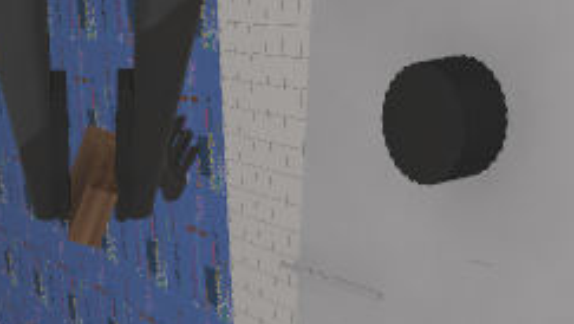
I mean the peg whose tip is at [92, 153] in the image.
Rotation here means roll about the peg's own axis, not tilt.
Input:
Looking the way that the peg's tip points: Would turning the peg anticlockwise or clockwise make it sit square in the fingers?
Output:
Anticlockwise
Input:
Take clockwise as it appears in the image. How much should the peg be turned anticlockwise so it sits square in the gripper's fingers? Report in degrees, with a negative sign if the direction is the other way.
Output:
19
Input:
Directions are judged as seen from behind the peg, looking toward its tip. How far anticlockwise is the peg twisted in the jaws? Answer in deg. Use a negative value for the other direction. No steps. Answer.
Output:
-19
